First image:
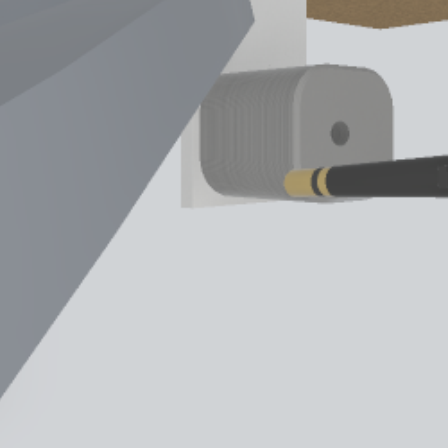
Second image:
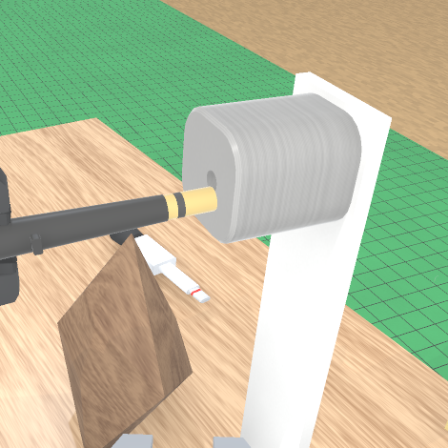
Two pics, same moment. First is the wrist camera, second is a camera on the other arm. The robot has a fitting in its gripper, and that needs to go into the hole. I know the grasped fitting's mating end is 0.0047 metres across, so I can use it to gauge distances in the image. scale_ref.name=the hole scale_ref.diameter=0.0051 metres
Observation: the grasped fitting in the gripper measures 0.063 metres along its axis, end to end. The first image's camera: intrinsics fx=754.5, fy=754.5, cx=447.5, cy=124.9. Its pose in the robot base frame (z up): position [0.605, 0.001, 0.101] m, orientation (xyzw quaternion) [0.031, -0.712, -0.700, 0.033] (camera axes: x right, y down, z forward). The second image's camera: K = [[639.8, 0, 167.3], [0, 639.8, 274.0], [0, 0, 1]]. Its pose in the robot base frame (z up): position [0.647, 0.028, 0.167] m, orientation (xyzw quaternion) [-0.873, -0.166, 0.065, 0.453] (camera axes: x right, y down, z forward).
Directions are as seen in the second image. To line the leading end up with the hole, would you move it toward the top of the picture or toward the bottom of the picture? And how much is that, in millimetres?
3.5 mm up

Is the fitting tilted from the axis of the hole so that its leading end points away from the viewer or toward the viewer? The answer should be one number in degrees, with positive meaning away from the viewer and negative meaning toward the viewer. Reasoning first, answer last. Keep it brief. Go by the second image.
If it were straight, the fitting would be seen about 65° from end-on
It's seen about 70° from end-on
Its rear end leans 70 - 65 = 5° away from the viewer, so its leading end points toward the viewer
Final answer: -5

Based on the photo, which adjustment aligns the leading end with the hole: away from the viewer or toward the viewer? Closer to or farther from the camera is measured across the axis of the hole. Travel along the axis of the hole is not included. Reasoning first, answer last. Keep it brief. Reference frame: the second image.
The second image: leading end at (212, 198), hole at (211, 181)
The first image: leading end at (293, 183), hole at (340, 133)
Let g be the gap along the axis, d the offset away from the second image's camera, and s the offset downward in the second image
s ≈ 3.5 mm
In the second image it looks 0.3 mm out along the axis: 0.91 g + 0.42 d - 0.01 s = 0.3
In the first image it looks 8.4 mm across the axis (down is positive): -0.5 d - 0.86 s = 8.4
Solving: g = 10.9 mm, d = -22.8 mm
Final answer: Away
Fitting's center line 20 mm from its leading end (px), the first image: (384, 179)
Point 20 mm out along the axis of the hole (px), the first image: (414, 132)
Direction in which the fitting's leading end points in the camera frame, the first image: [-0.83, 0.07, 0.56]
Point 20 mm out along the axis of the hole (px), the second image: (129, 195)
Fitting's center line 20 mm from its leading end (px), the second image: (111, 218)
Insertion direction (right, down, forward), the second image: [0.92, -0.20, 0.34]
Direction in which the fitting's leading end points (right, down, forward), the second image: [0.95, -0.21, 0.25]
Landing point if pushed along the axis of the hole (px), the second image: (263, 189)
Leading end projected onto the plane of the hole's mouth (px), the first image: (253, 181)
